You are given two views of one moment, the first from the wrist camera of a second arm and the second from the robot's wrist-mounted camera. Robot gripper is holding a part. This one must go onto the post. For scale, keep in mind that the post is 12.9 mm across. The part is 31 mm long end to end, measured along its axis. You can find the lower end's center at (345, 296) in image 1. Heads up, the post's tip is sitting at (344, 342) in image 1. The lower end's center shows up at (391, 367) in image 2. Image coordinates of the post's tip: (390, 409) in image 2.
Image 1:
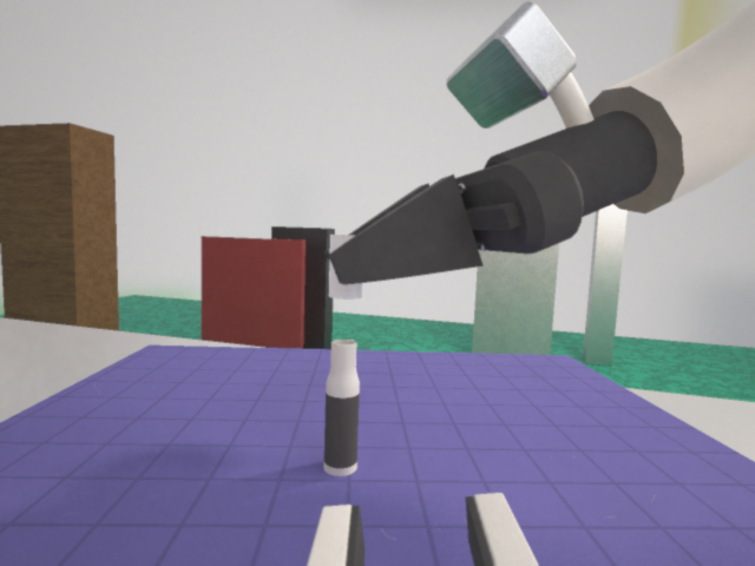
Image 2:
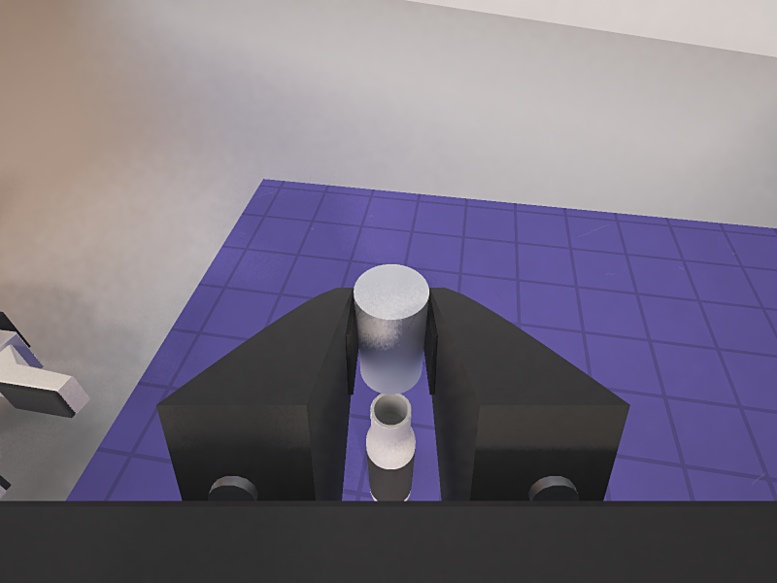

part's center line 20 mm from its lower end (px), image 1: (346, 257)
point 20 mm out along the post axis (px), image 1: (345, 303)
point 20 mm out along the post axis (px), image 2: (391, 374)
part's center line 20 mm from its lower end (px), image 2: (391, 322)
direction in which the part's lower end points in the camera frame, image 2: [0.00, 0.67, 0.74]
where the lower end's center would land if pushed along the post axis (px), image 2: (390, 409)
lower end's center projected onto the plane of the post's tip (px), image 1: (344, 342)
